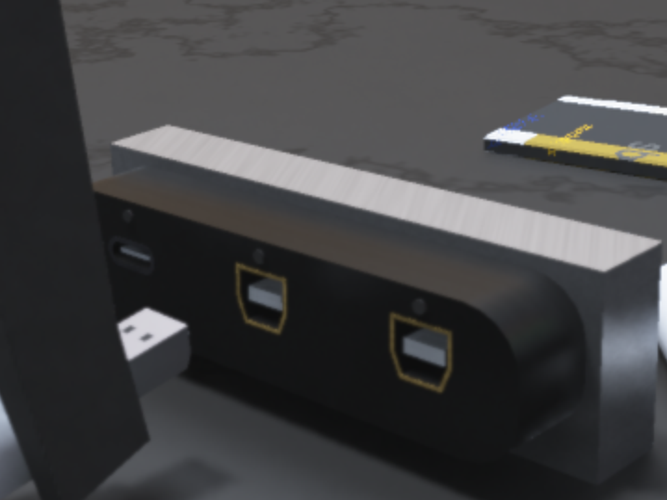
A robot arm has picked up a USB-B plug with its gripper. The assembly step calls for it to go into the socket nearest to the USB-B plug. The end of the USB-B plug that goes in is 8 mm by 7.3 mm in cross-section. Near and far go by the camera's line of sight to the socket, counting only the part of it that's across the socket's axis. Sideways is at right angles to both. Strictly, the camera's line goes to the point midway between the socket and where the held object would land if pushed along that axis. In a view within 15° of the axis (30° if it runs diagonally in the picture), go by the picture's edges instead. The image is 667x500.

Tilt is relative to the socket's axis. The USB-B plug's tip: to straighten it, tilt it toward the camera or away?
Away, by 4°.
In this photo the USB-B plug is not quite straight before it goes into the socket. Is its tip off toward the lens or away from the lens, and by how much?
Toward the lens, 4°
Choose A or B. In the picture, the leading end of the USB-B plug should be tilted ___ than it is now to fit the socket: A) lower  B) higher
A
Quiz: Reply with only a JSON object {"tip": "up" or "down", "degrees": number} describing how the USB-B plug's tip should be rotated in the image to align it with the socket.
{"tip": "down", "degrees": 6}
